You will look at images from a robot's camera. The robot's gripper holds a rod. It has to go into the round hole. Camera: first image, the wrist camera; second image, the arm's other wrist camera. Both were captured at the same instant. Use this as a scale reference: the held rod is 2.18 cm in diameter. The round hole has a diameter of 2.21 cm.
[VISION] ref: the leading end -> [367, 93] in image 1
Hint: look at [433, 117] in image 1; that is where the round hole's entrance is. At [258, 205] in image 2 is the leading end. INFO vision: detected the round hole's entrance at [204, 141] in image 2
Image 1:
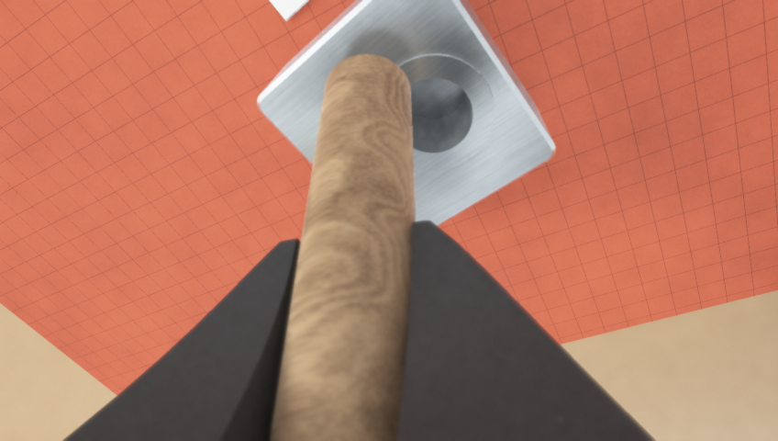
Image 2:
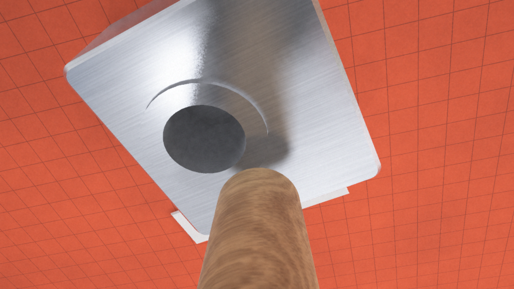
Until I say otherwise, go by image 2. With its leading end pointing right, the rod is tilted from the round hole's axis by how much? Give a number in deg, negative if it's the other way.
+2

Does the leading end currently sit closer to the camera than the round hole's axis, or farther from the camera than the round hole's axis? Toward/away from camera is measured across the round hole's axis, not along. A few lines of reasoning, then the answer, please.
Image 2: leading end at [258, 205], round hole at [204, 141]
Image 1: leading end at [367, 93], round hole at [433, 117]
Let g be the gap along the axis, d the offset away from image 2's camera, and s the offset to the right in image 2
s ≈ 15.8 mm
In image 2 it looks 13.7 mm out along the axis: 0.58 g + 0.81 d - 0.11 s = 13.7
In image 1 it looks -6.0 mm out along the axis: 0.37 g - 0.93 d + 0.06 s = -6.0
Solving: g = 10.4 mm, d = 11.6 mm
Final answer: Farther

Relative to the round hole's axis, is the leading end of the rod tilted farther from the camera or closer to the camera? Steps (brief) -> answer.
If it were straight, the rod would be seen about 45° from end-on
It's seen about 29° from end-on
Its back end leans 45 - 29 = 16° closer to the camera, so its leading end points farther from the camera
Final answer: Farther

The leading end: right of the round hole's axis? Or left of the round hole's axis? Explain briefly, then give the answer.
Leading end at [258, 205], round hole at [204, 141]
Gap along the axis ≈ 10.4 mm
Pushed straight in, it lands at [258, 179]
Its miss has a component of 57.2 px right
Scale that way ≈ 3.62 px/mm
Offset = 57.2 / 3.62 = 15.8 mm
Final answer: Right
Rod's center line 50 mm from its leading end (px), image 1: [358, 252]
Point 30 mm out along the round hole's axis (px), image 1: [432, 167]
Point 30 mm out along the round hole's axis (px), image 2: [186, 227]
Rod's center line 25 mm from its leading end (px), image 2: [258, 267]
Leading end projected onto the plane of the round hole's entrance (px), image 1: [372, 80]

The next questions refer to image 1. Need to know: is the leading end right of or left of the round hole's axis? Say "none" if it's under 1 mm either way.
Left
